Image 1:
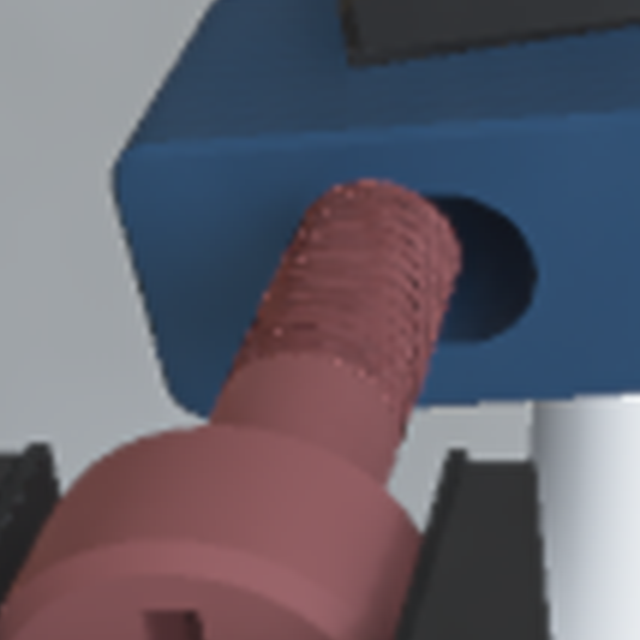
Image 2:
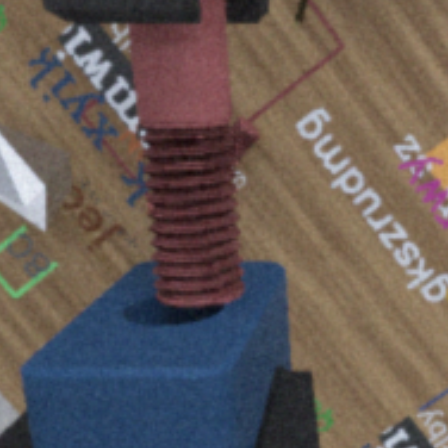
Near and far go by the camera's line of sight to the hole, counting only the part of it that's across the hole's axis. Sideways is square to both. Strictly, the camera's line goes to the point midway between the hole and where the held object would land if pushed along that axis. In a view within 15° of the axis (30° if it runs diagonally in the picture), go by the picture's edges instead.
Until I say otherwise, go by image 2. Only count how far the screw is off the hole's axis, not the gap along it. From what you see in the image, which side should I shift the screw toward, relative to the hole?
The left

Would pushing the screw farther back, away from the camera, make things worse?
Yes
